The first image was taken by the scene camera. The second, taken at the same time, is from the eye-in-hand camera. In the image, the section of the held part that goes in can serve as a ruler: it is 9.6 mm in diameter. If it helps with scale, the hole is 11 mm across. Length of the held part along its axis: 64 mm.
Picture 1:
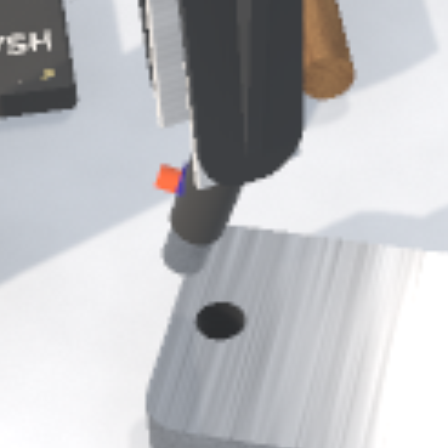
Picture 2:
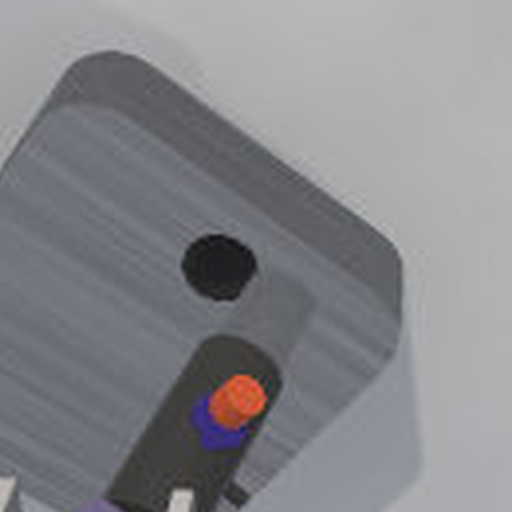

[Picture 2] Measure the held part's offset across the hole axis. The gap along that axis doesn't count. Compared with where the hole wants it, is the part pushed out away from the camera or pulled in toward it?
Pulled in
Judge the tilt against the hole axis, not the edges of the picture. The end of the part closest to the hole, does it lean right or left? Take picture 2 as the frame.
It leans right.
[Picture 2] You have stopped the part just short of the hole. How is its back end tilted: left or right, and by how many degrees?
Left, 13.7°
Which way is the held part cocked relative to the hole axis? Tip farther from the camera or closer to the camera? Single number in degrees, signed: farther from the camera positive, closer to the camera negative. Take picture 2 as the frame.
-12.8
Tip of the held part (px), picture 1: [183, 257]
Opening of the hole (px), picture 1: [220, 320]
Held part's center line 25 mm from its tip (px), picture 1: [208, 194]
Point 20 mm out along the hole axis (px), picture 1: [216, 257]
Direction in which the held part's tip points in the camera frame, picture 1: [-0.22, 0.54, 0.81]
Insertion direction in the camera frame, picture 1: [0.04, 0.70, 0.71]
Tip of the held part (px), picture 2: [282, 297]
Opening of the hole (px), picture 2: [220, 268]
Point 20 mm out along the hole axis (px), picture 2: [198, 349]
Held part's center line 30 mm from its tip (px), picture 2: [187, 456]
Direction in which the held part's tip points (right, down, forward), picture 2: [0.35, -0.74, 0.57]
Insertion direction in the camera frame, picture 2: [0.08, -0.68, 0.73]
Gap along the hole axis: 12 mm
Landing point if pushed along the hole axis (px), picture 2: [291, 250]
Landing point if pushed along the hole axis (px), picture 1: [186, 294]
